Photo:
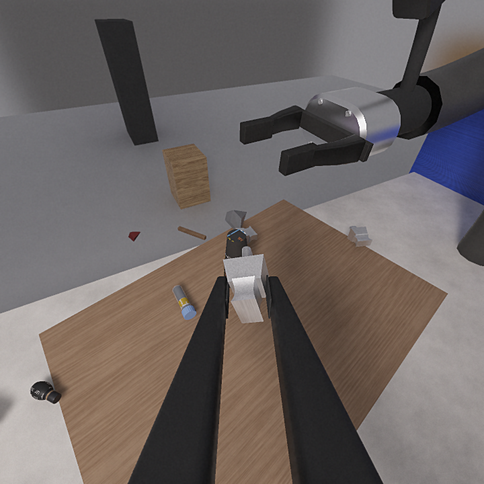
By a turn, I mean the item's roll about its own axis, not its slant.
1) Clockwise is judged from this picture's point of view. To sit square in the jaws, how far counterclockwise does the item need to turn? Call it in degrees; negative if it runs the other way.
-13
